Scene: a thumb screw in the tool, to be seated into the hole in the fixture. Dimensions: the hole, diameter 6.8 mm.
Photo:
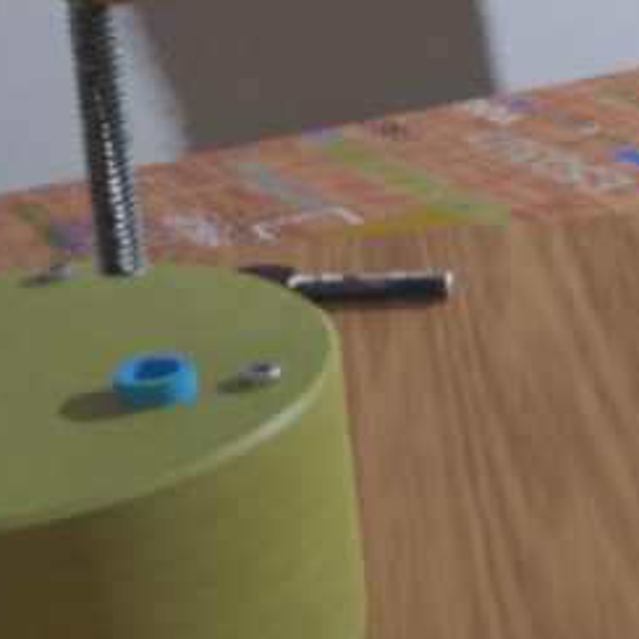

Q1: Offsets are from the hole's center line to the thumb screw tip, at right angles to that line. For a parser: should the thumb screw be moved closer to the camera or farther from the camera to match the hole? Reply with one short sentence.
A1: It should be moved closer to the camera.

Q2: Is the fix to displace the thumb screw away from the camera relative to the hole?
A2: No

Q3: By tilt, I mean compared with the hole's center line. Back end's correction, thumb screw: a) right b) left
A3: b

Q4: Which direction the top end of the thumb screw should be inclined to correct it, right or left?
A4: It should be inclined to the left.
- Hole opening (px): [152, 369]
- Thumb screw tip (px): [121, 271]
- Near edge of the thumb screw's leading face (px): [122, 279]
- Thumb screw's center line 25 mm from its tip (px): [97, 59]
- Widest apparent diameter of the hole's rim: 58 px
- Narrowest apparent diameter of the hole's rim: 21 px
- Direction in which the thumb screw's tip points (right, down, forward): [0.03, 0.92, 0.39]
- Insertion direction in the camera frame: [0.07, 0.92, 0.40]
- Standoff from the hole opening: 11 mm
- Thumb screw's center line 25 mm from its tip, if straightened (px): [88, 59]
